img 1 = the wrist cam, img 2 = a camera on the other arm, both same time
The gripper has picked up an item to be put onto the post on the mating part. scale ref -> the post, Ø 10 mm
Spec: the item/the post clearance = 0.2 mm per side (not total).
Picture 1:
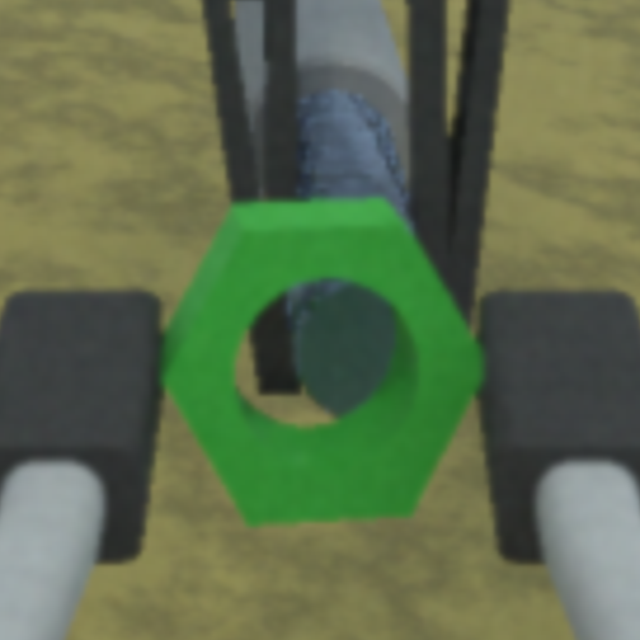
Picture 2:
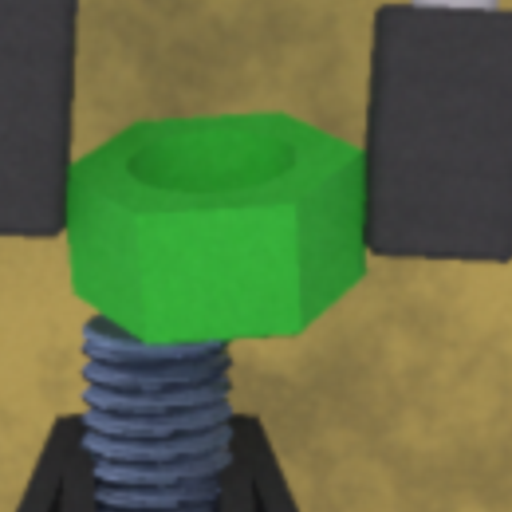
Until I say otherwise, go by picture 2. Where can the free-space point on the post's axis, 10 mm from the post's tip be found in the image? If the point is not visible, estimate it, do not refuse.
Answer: (156, 168)
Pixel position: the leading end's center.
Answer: (220, 288)
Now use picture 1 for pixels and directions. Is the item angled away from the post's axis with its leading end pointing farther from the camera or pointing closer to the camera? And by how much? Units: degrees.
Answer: 9° farther
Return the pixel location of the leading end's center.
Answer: (309, 336)
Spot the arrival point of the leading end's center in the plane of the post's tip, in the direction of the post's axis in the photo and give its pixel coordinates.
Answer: (307, 316)
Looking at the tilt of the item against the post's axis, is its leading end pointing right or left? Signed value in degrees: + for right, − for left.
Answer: -5
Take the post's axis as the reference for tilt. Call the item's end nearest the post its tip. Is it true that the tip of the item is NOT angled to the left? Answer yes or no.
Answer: no
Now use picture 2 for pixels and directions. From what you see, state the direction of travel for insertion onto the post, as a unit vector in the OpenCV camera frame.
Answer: [0.00, 0.94, 0.34]
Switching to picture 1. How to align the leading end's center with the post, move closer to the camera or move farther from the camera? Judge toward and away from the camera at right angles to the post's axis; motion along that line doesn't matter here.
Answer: farther
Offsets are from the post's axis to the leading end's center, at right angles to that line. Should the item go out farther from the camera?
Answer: Yes
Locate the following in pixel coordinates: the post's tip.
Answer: (371, 351)
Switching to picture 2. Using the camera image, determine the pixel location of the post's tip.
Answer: (156, 323)
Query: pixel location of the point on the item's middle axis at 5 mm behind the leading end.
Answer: (215, 214)
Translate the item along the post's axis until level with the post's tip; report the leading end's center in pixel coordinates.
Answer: (219, 333)
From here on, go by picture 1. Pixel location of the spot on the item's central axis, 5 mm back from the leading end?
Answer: (320, 357)
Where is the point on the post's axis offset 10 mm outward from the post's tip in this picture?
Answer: (385, 425)
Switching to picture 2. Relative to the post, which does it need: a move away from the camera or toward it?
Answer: away
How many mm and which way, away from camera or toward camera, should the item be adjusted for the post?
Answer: 2.3 mm away from the camera.
